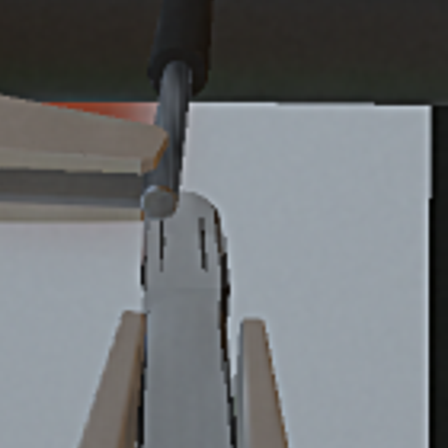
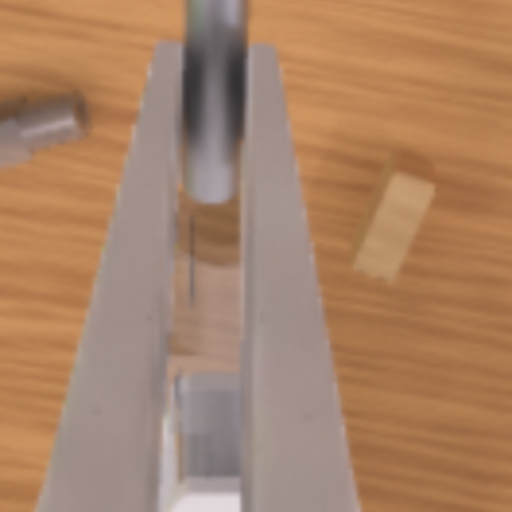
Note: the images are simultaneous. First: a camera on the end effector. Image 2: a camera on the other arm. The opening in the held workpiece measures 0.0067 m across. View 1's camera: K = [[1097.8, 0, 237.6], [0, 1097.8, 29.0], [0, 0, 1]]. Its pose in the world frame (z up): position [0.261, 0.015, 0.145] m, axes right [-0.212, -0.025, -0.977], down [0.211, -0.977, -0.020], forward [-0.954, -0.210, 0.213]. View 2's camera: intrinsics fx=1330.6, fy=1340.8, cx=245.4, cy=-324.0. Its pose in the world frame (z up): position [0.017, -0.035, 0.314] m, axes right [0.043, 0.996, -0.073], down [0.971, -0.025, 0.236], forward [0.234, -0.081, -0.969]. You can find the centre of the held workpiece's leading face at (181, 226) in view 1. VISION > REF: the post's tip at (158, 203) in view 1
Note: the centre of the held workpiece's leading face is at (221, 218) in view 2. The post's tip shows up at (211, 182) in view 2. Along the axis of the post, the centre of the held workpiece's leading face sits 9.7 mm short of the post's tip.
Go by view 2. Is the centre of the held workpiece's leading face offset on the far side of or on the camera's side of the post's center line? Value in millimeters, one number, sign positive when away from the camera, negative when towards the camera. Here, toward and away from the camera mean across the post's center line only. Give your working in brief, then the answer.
View 2: leading end at (221, 218), post at (211, 182)
View 1: leading end at (181, 226), post at (158, 203)
Let g be the gap along the axis, d the offset away from view 2's camera, and s the offset to the right in view 2
s ≈ 1.2 mm
In view 2 it looks 3.6 mm out along the axis: 0.68 g - 0.73 d = 3.6
In view 1 it looks 4.0 mm across the axis (right is positive): 0.99 d - 0.13 s = 4.0
Solving: g = 9.8 mm, d = 4.2 mm
Final answer: +4.2
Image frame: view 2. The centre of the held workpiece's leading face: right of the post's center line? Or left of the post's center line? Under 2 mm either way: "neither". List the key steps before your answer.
Leading end at (221, 218), post at (211, 182)
Gap along the axis ≈ 9.7 mm
Pushed straight on, it lands at (223, 151)
Its miss has a component of 11.8 px right
Scale that way ≈ 9.63 px/mm
Offset = 11.8 / 9.63 = 1.2 mm
Final answer: neither
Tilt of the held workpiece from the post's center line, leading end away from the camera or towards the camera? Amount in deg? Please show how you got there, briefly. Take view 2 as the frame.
Leading end at (221, 218)
30 mm back along its center line: (219, 389)
If it were straight, that would be at (213, 402)
The difference has a component of 13.0 px away from the camera
At about 7.81 px/mm, that's 13.0 / 7.81 = 1.7 mm
Its tail end leans asin(1.7 / 30) = 3° that way, so its leading end points towards the camera
Final answer: Towards, 3°
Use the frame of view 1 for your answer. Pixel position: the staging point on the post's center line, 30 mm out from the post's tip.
(144, 303)
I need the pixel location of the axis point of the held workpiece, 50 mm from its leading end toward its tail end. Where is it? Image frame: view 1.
(186, 431)
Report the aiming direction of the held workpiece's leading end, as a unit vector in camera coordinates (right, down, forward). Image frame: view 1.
[-0.06, -0.28, 0.96]
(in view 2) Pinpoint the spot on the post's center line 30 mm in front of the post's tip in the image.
(204, 379)
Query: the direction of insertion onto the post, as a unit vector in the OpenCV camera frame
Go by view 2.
[0.04, -0.90, -0.44]
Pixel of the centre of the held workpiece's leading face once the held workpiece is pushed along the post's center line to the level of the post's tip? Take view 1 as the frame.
(184, 197)
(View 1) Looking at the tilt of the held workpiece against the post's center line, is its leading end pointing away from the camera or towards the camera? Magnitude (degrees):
Away, 2°
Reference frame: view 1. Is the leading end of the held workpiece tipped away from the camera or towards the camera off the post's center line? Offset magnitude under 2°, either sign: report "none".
none
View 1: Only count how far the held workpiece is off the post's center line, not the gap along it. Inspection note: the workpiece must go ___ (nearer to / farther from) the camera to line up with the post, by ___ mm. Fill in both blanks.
Farther from, 1.6 mm
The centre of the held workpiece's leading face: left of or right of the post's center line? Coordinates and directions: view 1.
Right
